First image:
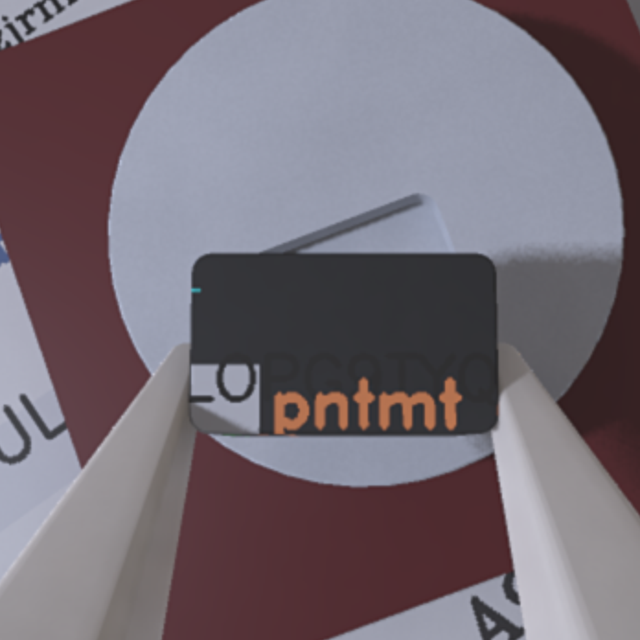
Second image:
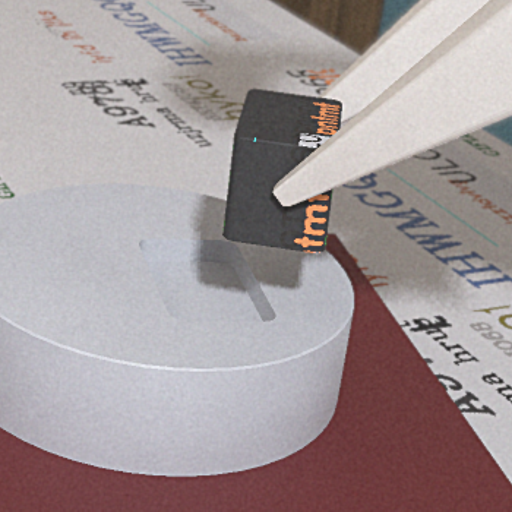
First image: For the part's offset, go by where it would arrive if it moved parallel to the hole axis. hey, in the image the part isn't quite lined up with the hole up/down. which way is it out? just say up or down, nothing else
down

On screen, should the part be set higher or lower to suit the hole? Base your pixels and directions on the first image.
higher

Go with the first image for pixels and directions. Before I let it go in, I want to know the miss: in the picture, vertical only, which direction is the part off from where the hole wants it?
Down

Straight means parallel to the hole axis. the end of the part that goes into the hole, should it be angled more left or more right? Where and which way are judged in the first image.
right

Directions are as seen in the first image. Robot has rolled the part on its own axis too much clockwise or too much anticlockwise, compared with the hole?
clockwise

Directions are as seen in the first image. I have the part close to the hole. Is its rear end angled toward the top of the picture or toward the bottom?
Top
